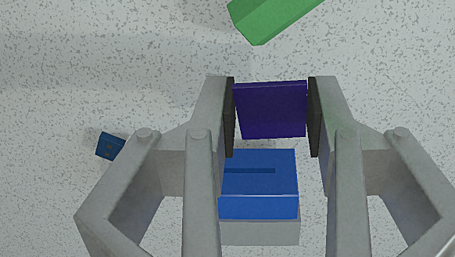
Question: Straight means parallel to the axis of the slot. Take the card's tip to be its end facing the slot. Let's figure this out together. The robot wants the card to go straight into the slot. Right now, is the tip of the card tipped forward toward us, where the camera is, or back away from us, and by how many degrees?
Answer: Back away from us, 20 degrees.
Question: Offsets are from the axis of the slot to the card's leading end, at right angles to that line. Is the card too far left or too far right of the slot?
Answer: right
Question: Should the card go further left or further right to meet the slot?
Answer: left
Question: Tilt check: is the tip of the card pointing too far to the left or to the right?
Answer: right
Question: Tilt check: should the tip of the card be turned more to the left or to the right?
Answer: left
